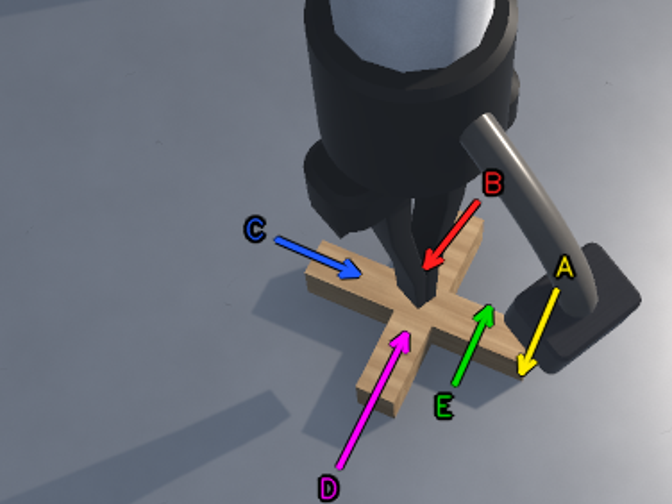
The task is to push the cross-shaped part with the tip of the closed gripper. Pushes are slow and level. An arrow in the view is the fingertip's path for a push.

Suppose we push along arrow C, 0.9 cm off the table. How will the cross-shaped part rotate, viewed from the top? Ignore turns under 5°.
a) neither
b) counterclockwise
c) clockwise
a
